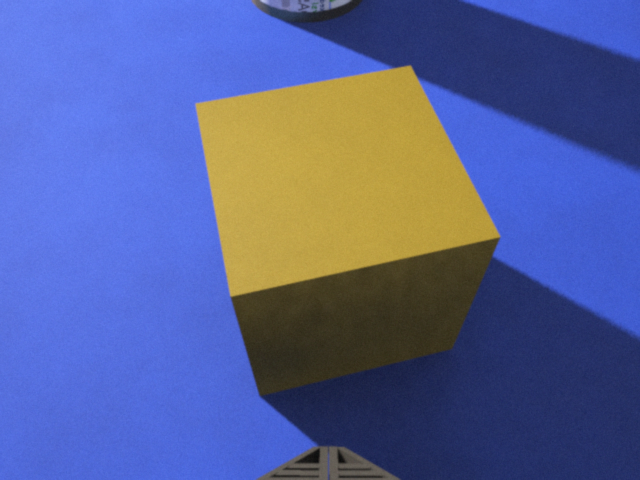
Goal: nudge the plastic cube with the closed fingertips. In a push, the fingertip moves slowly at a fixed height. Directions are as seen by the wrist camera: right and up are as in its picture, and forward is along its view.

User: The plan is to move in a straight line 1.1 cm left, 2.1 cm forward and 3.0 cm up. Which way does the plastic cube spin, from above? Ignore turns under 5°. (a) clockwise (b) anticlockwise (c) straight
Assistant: a

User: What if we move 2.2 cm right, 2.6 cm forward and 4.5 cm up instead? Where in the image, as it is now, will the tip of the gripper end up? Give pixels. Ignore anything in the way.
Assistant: (411, 252)

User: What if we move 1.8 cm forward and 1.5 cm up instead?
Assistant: (327, 372)

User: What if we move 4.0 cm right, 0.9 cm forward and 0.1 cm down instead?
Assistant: (502, 450)
